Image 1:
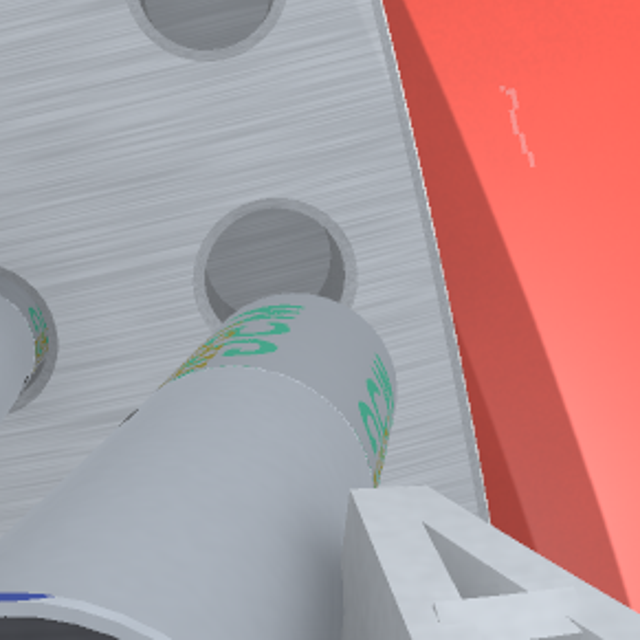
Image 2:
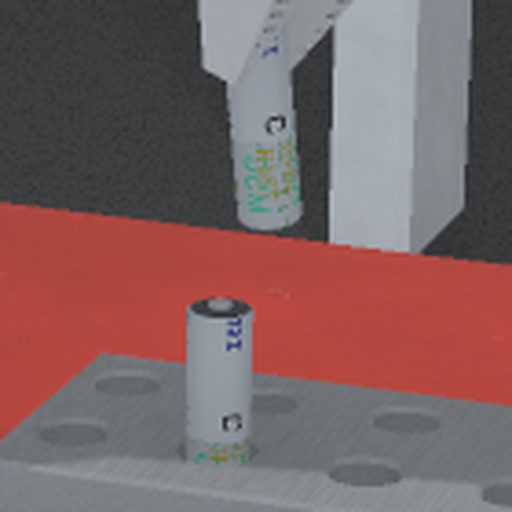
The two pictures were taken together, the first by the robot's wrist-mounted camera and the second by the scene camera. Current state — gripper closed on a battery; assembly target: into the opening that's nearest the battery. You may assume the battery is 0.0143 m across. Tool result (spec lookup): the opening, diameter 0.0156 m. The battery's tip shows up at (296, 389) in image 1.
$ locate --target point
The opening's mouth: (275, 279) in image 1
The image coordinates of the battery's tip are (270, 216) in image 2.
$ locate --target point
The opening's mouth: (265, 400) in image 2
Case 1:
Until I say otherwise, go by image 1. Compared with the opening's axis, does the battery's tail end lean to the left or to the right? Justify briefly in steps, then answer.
Leading end at (296, 389)
30 mm back along its center line: (201, 556)
If it were straight, that would be at (341, 553)
The difference has a component of 139.1 px to the left
At about 21.87 px/mm, that's 139.1 / 21.87 = 6.4 mm
Its tail end leans asin(6.4 / 30) = 12° that way, so its leading end points to the right
Answer: Left
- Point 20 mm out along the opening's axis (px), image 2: (267, 318)
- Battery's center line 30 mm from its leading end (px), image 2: (259, 96)
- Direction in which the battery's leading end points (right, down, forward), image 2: [0.06, 0.89, 0.46]
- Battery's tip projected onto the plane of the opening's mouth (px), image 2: (265, 402)
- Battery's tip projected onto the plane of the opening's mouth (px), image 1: (267, 284)
